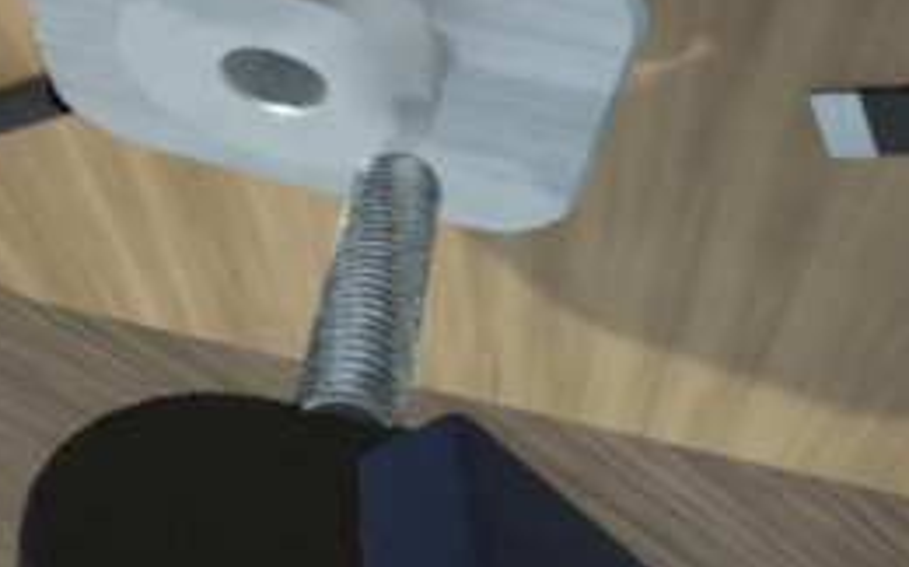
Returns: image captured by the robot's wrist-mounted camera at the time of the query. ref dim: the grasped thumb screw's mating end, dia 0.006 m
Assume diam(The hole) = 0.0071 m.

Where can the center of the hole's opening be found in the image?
(273, 82)
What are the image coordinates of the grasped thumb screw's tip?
(396, 188)
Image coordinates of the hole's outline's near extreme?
(278, 55)
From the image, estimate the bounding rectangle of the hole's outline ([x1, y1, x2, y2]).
[220, 50, 326, 112]
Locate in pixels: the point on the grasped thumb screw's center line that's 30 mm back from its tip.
(326, 511)
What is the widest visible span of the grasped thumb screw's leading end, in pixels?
89 px
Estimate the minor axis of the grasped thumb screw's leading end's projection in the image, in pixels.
76 px
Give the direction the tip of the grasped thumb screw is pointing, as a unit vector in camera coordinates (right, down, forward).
[0.18, -0.50, 0.85]
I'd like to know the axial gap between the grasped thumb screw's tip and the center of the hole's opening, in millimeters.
3 mm
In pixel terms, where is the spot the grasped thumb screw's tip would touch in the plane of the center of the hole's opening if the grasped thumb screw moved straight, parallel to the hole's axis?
(408, 147)
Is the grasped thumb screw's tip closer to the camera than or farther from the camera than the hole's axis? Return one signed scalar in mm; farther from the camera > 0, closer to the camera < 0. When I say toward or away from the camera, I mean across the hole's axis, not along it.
3
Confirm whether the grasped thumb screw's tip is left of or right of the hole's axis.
Right
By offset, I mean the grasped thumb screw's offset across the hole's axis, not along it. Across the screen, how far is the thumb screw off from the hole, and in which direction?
10 mm to the right
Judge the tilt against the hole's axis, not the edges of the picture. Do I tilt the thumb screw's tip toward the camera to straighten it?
Yes.
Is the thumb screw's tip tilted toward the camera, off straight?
No.
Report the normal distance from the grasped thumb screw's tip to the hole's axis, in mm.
10 mm
